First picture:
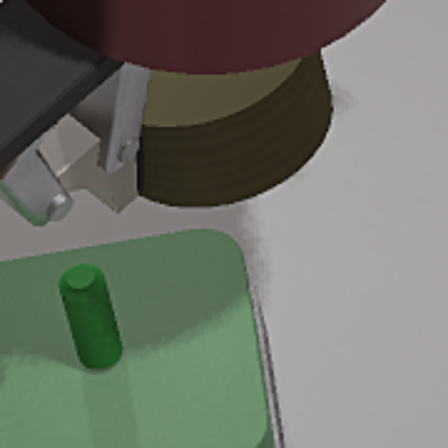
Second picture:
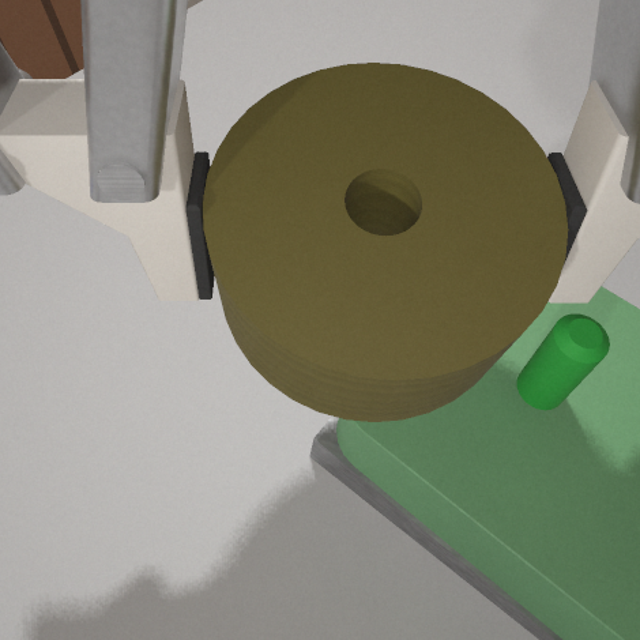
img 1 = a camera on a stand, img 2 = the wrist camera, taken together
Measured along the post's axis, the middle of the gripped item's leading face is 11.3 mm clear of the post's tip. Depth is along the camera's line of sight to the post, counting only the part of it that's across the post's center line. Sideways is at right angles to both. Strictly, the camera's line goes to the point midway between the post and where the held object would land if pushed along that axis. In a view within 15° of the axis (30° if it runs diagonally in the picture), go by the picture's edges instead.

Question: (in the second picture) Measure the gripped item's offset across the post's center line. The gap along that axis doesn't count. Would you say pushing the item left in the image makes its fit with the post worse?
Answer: Yes
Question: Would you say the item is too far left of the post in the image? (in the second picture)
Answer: Yes
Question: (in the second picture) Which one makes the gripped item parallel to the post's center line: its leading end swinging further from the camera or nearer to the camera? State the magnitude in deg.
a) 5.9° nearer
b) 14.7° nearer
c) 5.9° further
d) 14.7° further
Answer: a
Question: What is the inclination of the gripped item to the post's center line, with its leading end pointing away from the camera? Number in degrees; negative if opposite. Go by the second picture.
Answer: 5.9
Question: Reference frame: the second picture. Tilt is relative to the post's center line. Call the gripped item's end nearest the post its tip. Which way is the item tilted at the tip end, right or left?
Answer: Left
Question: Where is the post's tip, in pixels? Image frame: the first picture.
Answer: (80, 276)
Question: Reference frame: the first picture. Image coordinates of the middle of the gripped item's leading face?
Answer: (218, 124)
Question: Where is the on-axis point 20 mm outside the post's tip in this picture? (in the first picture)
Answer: (60, 201)
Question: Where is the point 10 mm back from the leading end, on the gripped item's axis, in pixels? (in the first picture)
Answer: (206, 81)
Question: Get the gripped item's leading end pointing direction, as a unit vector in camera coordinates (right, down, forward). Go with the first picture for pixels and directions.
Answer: [0.21, 0.63, 0.74]
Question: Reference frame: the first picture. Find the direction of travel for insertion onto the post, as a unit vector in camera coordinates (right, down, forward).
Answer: [0.13, 0.58, 0.81]
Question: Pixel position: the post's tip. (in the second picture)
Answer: (585, 333)
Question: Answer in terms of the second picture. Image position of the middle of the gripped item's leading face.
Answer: (366, 273)
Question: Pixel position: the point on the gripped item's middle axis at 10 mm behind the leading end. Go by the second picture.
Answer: (374, 240)
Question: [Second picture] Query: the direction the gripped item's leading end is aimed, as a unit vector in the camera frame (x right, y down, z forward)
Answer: [0.01, 0.46, 0.89]
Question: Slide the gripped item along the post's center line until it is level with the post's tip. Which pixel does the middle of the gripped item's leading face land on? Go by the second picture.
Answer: (358, 312)
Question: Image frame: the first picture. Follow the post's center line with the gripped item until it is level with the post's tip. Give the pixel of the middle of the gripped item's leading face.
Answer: (226, 167)
